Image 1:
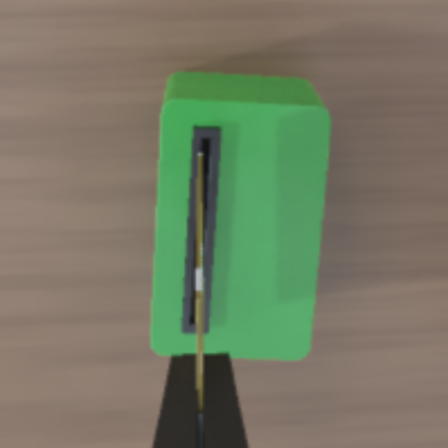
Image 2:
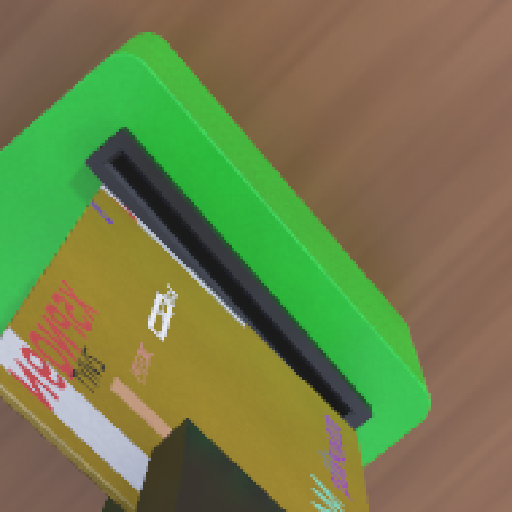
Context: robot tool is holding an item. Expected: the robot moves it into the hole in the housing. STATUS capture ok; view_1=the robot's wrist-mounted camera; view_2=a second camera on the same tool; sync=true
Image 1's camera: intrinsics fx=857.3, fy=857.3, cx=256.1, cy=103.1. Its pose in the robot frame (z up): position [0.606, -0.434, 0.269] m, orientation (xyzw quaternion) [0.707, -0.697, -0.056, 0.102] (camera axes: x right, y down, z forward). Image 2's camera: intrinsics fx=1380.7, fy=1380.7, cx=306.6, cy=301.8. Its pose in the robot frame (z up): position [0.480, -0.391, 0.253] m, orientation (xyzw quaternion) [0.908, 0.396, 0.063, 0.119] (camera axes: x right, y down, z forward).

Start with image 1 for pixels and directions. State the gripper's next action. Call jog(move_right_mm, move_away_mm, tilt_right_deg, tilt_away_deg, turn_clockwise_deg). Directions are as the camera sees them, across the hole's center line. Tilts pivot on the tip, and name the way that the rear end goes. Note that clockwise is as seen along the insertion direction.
jog(0.0, 0.3, 0, 0, 4)
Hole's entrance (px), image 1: (201, 234)
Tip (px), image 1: (201, 250)
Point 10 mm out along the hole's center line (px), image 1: (201, 248)
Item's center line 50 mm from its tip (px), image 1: (201, 342)
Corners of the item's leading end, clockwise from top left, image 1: (197, 158), (201, 158), (204, 337), (200, 337)
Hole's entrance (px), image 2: (232, 292)
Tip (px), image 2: (231, 313)
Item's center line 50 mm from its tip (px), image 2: (217, 432)
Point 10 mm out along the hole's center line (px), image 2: (230, 309)
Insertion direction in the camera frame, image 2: [-0.02, -0.27, 0.96]
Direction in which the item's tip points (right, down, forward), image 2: [-0.02, -0.27, 0.96]
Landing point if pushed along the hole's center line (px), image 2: (234, 293)
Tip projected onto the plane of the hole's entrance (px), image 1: (201, 233)
